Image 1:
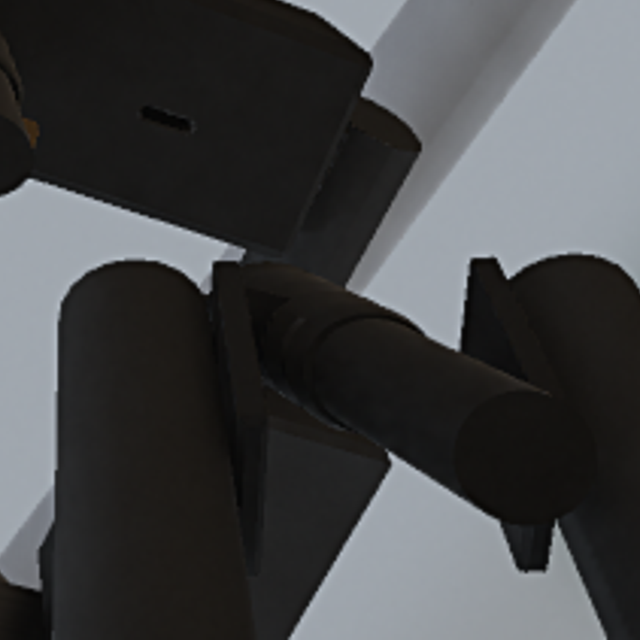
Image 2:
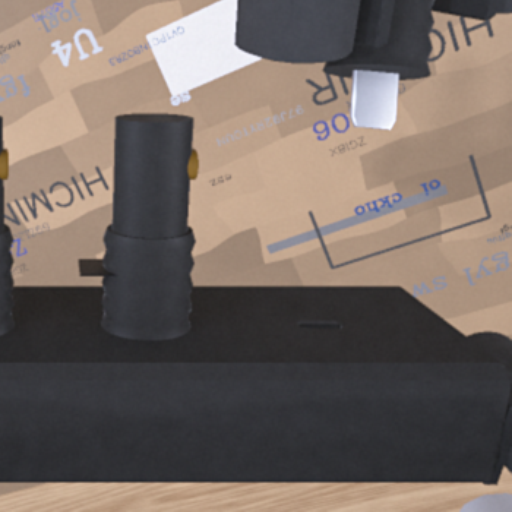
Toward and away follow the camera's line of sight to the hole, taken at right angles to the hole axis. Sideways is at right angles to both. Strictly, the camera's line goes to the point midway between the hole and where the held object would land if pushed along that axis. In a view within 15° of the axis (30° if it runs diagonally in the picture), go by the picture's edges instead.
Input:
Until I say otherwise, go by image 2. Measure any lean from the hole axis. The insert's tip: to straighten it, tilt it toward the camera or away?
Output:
Away, by 16°.
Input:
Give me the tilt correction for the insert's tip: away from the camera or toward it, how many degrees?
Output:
Away from the camera, 16°
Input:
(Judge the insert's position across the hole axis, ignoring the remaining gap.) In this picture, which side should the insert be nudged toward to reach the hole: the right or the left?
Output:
It should be nudged toward the left.
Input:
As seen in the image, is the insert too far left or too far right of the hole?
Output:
Too far right
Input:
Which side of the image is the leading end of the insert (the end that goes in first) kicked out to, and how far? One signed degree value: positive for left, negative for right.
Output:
-3°
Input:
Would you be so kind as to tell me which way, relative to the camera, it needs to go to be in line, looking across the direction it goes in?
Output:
Away from the camera
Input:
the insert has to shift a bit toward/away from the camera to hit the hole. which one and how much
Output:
away, 4 mm
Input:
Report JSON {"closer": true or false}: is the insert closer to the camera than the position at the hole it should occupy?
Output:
{"closer": true}
